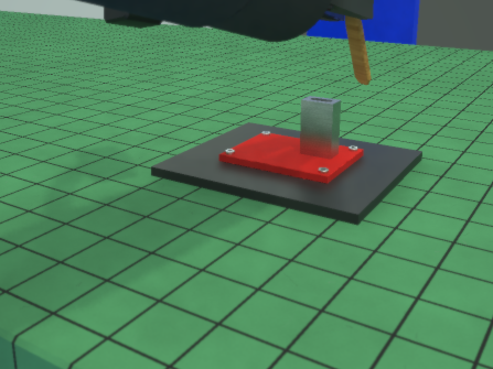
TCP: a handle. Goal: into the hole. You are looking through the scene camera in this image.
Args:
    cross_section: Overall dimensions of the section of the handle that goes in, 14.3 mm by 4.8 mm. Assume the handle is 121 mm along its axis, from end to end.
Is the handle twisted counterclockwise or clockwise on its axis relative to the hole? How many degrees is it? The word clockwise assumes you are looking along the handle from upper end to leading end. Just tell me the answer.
Clockwise, 31 deg

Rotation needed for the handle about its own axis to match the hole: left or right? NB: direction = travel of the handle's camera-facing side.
Right

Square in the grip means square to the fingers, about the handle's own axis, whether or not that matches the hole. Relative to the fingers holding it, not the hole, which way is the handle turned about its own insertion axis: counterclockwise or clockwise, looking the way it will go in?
Clockwise

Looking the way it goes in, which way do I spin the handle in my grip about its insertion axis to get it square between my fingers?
Counterclockwise

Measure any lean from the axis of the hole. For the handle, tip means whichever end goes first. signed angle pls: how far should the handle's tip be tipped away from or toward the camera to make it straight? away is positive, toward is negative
-13°

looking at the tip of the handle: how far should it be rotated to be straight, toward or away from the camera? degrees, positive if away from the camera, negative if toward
-13°

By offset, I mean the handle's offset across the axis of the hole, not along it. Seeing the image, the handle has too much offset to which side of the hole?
The right
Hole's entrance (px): (321, 99)
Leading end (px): (363, 83)
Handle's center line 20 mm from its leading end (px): (359, 55)
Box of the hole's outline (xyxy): [310, 97, 332, 101]
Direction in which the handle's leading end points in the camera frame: [0.24, 0.87, 0.44]
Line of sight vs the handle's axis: 65 deg

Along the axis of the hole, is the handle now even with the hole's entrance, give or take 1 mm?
No
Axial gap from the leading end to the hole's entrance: 12 mm
